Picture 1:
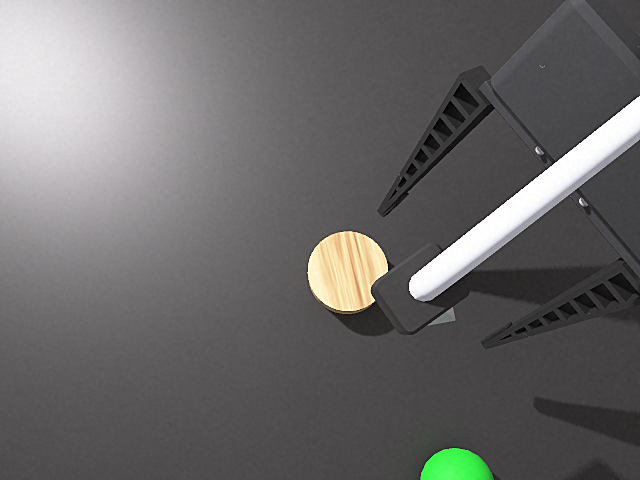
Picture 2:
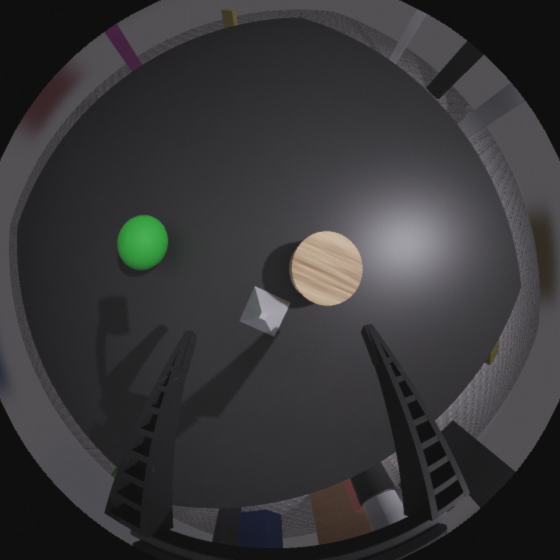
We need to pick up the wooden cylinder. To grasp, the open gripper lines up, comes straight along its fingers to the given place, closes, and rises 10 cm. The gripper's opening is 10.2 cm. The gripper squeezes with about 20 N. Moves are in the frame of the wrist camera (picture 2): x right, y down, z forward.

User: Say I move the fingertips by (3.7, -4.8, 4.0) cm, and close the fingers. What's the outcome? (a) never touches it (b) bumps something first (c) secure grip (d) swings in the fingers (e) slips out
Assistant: c

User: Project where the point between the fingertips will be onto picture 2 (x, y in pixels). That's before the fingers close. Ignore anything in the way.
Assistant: (326, 259)

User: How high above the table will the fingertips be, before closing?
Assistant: 2.1 cm
